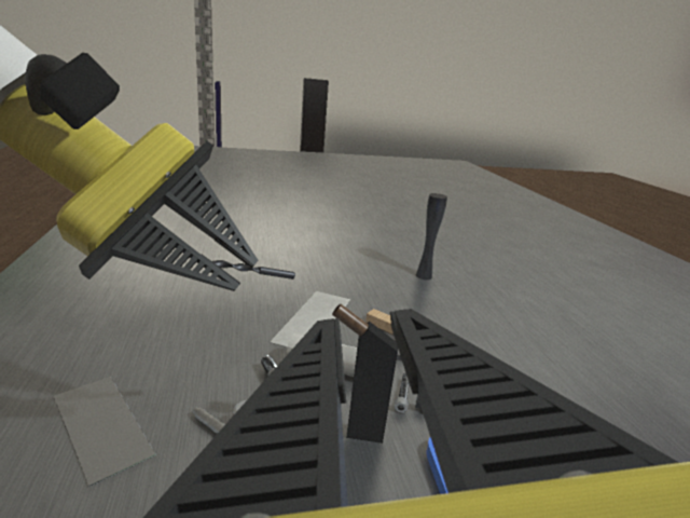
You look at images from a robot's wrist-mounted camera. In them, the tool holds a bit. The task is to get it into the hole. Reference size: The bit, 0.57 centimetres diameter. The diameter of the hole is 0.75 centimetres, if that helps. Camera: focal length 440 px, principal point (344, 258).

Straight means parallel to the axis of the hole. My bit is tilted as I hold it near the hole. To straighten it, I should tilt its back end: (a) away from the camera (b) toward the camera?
a
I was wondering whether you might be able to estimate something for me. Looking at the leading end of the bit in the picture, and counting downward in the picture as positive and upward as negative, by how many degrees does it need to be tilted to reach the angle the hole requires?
+27°
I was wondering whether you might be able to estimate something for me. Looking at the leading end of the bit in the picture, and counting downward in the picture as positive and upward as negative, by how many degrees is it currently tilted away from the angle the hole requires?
-27°
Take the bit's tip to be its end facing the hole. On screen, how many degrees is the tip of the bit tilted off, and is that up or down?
27°, up
